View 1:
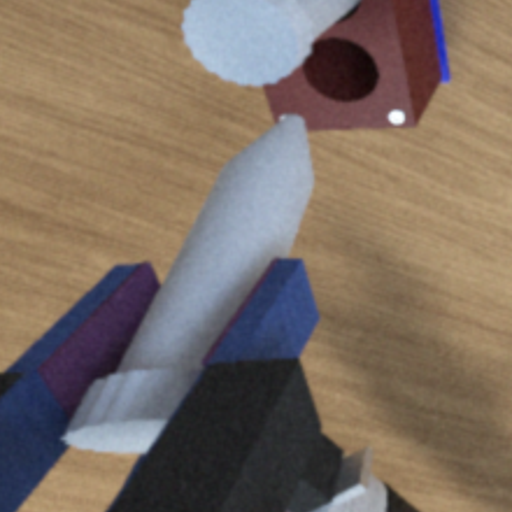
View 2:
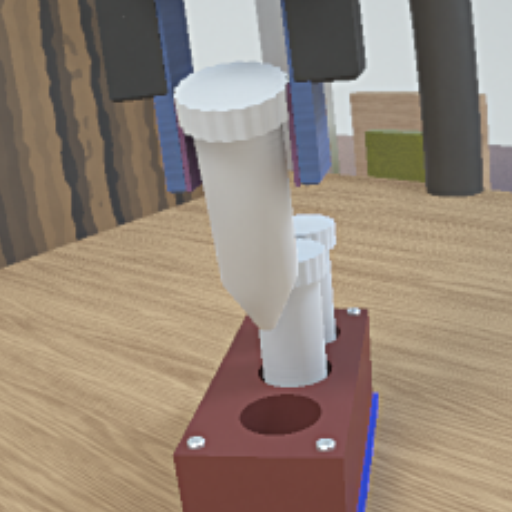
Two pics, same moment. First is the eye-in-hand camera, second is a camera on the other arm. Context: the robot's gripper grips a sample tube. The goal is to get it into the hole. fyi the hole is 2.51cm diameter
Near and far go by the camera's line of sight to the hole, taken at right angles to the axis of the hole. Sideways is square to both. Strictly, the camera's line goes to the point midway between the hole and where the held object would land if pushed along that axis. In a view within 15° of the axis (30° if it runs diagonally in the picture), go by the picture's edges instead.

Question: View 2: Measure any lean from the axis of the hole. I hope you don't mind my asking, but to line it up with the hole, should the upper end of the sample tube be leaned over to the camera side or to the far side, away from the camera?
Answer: Far side
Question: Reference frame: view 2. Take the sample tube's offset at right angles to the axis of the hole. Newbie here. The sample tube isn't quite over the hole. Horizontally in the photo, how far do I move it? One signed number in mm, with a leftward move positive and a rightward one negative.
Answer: -1.2 mm
